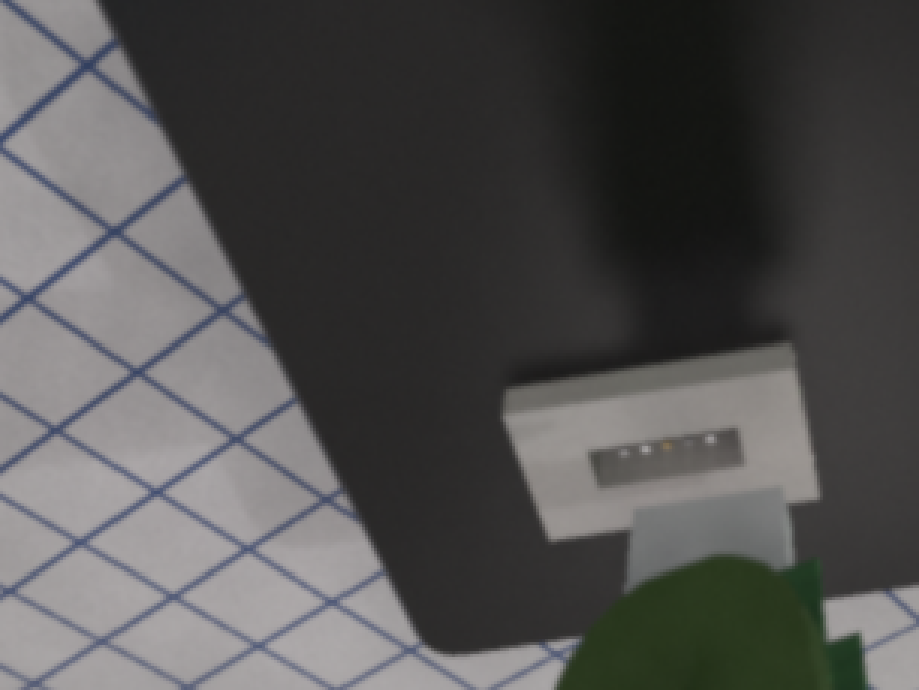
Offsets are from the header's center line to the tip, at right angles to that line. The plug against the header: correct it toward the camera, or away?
toward the camera
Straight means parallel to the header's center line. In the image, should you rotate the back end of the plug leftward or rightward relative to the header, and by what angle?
Rightward, 3°
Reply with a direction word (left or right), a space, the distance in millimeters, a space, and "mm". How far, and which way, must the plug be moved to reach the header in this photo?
left 3.8 mm
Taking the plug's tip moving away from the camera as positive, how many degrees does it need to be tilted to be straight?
-8°
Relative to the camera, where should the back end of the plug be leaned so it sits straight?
Away from the camera
